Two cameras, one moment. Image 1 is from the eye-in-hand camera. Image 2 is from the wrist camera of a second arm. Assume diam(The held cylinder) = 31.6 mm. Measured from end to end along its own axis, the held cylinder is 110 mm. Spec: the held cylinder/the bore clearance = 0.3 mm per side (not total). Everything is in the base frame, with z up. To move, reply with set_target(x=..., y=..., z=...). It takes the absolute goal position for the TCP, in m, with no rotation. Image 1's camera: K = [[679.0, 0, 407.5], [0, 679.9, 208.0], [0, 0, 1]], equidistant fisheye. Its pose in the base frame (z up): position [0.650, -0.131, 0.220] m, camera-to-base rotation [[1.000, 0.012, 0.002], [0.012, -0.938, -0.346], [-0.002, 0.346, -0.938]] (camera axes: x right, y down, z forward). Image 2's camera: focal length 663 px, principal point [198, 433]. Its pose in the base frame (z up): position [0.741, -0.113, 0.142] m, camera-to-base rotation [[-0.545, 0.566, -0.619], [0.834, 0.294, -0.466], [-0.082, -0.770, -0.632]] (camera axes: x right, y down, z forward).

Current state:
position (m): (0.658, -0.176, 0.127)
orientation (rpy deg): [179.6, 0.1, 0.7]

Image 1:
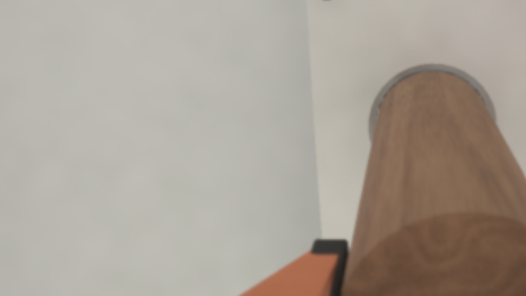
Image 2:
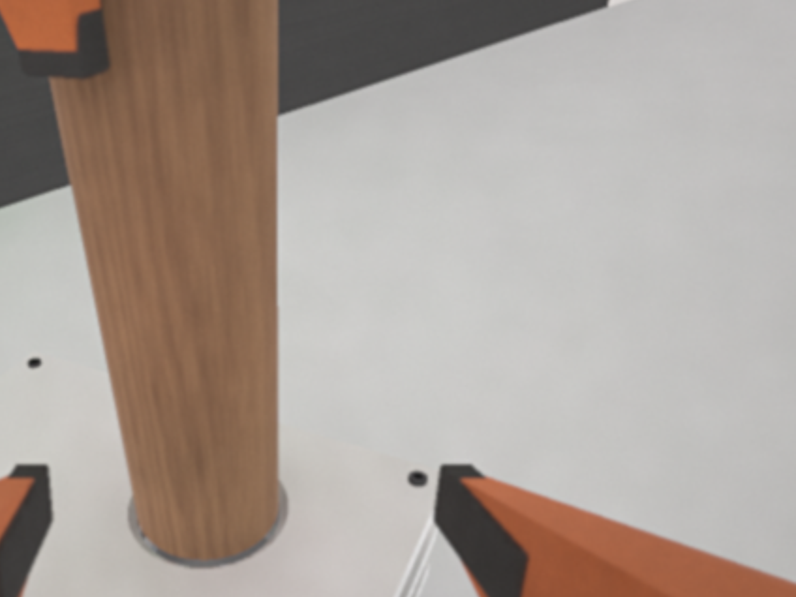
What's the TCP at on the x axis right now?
0.658 m
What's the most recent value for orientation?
[179.6, 0.1, 0.7]
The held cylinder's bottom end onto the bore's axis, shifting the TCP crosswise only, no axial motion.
set_target(x=0.658, y=-0.176, z=0.127)
